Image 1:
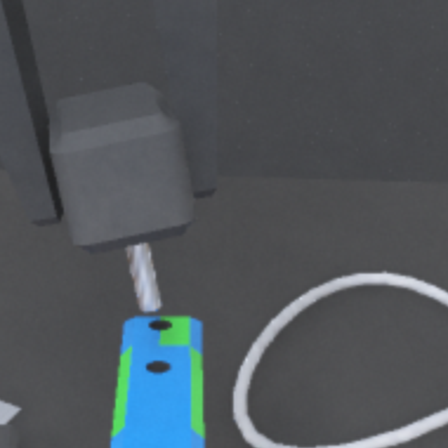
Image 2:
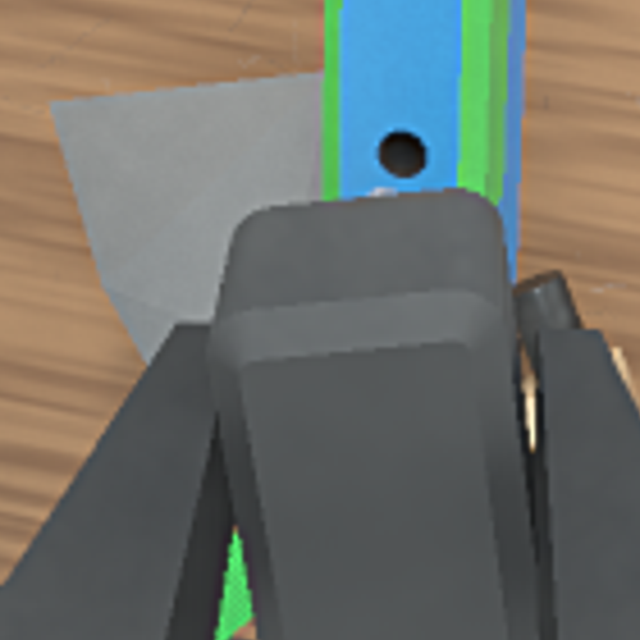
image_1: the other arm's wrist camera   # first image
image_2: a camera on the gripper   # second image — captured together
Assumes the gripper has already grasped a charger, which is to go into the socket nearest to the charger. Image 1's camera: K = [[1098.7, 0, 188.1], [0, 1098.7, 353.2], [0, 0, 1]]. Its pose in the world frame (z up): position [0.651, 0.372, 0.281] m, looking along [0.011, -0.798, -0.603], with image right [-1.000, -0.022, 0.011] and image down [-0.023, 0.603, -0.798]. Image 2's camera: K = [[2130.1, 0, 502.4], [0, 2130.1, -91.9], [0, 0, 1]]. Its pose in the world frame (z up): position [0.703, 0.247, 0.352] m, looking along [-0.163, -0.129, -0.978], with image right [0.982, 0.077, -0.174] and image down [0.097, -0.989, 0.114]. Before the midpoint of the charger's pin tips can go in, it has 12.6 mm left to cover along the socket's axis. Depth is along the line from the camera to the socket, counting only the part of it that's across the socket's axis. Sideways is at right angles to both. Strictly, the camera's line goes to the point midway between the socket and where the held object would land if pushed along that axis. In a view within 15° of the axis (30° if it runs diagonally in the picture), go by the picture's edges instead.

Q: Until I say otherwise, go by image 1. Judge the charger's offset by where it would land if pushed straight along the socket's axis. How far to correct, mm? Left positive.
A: -2 mm

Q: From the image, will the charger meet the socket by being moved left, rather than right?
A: No
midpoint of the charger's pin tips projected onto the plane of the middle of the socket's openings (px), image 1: [147, 346]
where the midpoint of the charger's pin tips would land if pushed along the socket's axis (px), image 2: [424, 238]

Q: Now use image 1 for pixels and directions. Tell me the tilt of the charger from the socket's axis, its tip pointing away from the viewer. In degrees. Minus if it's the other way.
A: -5

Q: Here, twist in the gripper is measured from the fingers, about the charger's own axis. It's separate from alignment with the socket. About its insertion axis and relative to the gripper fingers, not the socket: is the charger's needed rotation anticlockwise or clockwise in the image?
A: clockwise

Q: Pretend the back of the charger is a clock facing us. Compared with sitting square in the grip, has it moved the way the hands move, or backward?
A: It has moved backward, 8°.
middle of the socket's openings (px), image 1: [159, 345]
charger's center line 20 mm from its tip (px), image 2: [390, 402]

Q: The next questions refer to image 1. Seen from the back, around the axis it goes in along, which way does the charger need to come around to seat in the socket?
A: Clockwise

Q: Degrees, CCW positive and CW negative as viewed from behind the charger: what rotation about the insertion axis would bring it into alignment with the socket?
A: -8°
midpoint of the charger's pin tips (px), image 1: [146, 293]
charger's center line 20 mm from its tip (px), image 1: [127, 202]
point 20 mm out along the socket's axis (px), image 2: [356, 323]

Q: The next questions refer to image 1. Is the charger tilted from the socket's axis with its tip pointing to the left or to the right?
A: right

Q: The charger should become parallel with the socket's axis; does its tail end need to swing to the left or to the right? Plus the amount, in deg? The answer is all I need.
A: 10° right
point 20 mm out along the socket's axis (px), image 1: [158, 260]
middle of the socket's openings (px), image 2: [401, 238]
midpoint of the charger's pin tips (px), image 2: [398, 289]
